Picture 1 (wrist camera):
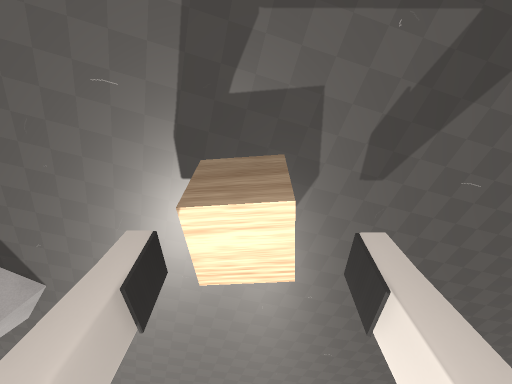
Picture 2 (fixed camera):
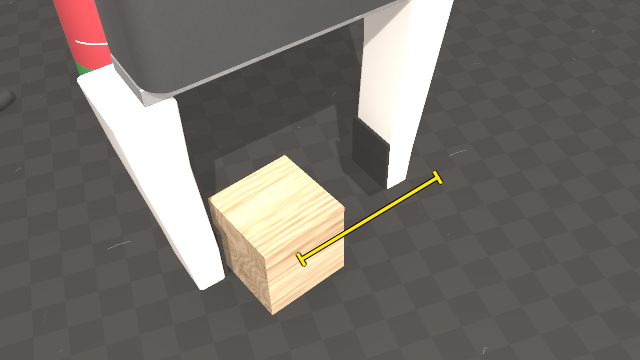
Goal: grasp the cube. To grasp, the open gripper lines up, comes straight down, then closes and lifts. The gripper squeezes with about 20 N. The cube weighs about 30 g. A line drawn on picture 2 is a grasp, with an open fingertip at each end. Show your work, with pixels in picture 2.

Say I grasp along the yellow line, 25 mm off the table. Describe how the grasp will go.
Open fingertips: (301, 259) and (437, 177)
Way in: a finger hits the cube at (296, 238).
Answer: A finger hits the cube on the way in.
